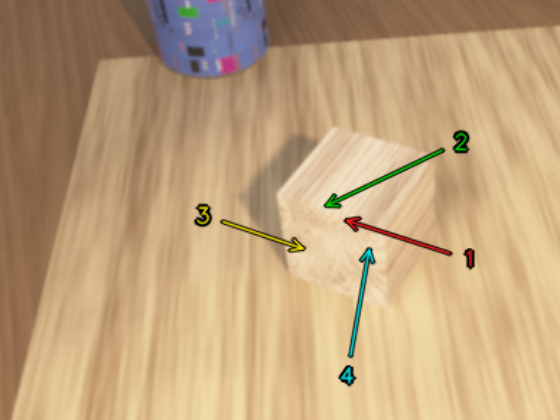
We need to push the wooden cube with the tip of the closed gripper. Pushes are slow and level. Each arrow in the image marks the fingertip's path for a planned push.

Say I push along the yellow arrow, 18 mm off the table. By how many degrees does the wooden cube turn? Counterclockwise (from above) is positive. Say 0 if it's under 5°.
27
